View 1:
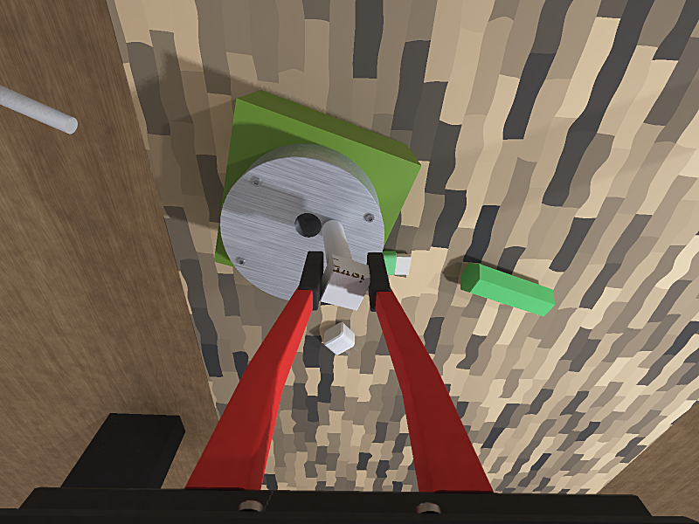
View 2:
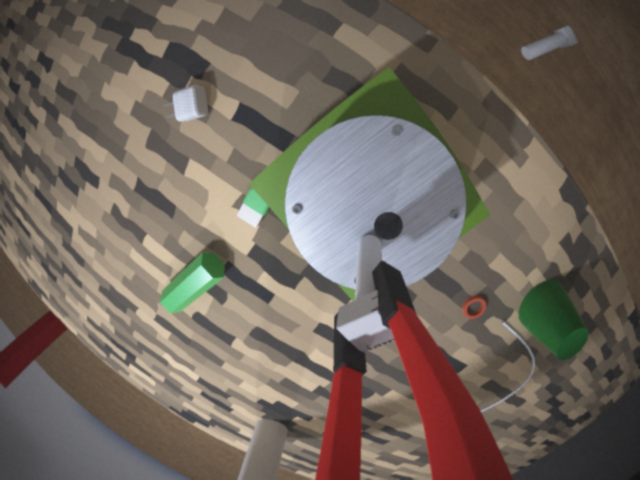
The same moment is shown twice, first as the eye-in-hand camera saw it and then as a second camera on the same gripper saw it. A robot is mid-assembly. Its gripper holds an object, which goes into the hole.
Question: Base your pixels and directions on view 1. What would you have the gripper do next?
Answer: Swing the object's back end 6.7° left and 4.8° away from the camera, pivoting on its tip. Shift the object 16.8 mm left. Then slide it straight in.
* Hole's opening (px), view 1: (307, 225)
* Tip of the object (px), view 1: (332, 230)
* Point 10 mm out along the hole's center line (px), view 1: (306, 232)
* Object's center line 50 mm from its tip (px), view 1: (340, 266)
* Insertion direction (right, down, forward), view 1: [-0.01, -0.54, 0.84]
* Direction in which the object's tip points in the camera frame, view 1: [-0.14, -0.48, 0.86]
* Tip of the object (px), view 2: (369, 245)
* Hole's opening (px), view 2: (388, 226)
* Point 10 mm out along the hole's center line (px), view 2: (390, 231)
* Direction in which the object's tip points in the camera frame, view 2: [0.14, -0.50, 0.85]
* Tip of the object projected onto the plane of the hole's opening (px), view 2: (369, 244)
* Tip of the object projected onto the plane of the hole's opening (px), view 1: (332, 229)

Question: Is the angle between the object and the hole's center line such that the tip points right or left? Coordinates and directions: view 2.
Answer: Right

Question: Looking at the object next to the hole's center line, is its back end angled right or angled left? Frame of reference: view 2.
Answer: Left

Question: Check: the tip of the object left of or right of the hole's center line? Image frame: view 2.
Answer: Left
